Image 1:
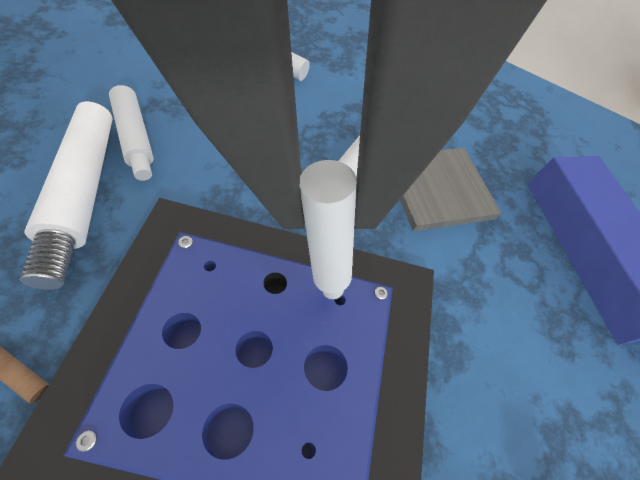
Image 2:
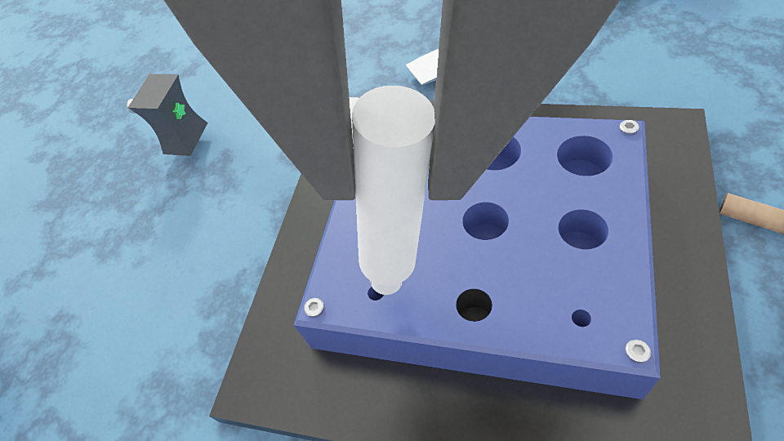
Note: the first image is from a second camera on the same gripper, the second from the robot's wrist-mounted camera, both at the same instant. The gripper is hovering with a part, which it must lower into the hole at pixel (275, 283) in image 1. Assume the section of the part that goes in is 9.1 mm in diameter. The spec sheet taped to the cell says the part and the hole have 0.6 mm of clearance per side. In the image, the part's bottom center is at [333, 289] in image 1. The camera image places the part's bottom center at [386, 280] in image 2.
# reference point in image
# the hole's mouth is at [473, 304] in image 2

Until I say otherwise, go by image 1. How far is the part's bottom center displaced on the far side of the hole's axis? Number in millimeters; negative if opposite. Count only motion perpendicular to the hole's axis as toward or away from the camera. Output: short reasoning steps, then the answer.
Image 1: bottom at [333, 289], hole at [275, 283]
Image 2: bottom at [386, 280], hole at [473, 304]
Let g be the gap along the axis, d the offset away from image 1's camera, and s the offset to the right in image 1
s ≈ 24.6 mm
In image 1 it looks -1.6 mm out along the axis: 0.4 g + 0.9 d - 0.18 s = -1.6
In image 2 it looks 7.8 mm out along the axis: 0.43 g - 0.89 d + 0.14 s = 7.8
Solving: g = 8.7 mm, d = -0.7 mm
Answer: -0.7
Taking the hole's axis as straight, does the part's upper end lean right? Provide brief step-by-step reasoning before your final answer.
Bottom at [333, 289]
50 mm back along its center line: [329, 219]
If it were straight, that would be at [360, 224]
The difference has a component of 30.9 px left
At about 3.33 px/mm, that's 30.9 / 3.33 = 9.3 mm
Its upper end leans asin(9.3 / 50) = 11° that way, so its bottom points right
Answer: No
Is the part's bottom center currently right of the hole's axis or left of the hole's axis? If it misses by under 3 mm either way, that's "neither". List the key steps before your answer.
Bottom at [333, 289], hole at [275, 283]
Gap along the axis ≈ 8.7 mm
Pushed straight in, it lands at [329, 297]
Its miss has a component of 56.3 px right
Scale that way ≈ 2.29 px/mm
Offset = 56.3 / 2.29 = 24.6 mm
Answer: Right
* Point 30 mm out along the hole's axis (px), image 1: [277, 249]
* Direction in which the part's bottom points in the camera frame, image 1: [0.03, 0.53, 0.85]
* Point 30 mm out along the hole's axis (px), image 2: [470, 251]
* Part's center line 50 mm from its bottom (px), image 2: [391, 173]
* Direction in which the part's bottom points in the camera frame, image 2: [-0.03, 0.54, 0.84]
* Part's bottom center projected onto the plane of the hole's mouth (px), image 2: [391, 294]
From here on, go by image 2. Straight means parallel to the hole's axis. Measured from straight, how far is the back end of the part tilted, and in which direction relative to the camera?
4°, toward the camera
